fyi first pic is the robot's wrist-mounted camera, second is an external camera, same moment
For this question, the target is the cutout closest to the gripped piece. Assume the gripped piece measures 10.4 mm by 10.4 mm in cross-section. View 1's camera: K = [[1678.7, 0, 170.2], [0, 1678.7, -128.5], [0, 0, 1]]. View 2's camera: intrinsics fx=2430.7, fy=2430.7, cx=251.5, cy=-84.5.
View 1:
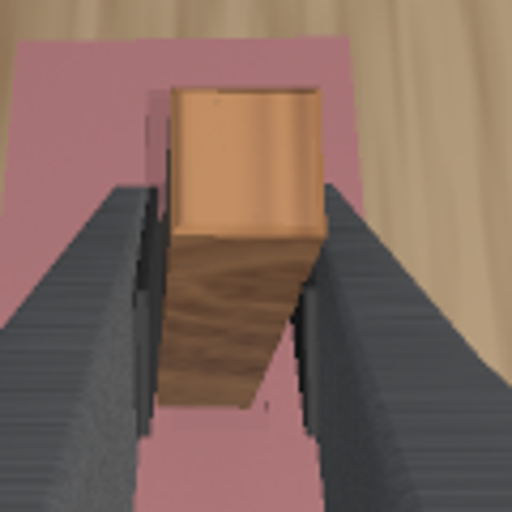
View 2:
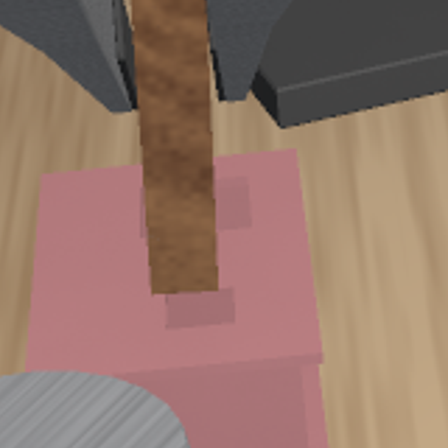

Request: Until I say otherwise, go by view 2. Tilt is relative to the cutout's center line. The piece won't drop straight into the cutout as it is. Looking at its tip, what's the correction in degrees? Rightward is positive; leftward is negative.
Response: +2°
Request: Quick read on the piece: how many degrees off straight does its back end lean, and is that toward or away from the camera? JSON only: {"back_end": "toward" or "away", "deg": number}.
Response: {"back_end": "toward", "deg": 19}
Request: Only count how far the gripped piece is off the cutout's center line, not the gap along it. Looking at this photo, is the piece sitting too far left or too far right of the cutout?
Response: It's sitting too far left.
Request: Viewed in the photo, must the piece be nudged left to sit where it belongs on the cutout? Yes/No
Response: No
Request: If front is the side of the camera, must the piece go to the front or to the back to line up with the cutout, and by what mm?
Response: To the back, 0.8 mm.
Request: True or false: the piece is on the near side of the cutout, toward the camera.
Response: True
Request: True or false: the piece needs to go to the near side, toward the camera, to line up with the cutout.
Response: False
